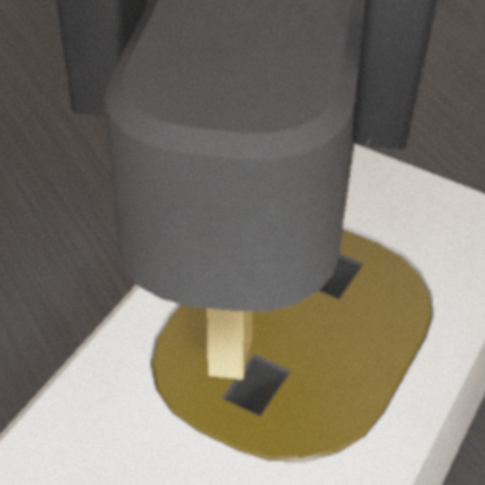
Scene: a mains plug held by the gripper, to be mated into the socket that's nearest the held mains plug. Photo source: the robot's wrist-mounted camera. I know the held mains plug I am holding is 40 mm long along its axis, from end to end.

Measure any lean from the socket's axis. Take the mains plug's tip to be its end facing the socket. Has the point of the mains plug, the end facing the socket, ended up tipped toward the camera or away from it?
Toward the camera
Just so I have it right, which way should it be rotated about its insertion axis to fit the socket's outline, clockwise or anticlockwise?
Clockwise
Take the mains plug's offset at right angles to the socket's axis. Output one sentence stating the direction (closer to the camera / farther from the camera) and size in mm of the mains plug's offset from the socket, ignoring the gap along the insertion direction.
The mains plug is 2 mm closer to the camera.
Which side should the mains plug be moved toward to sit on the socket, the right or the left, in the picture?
right
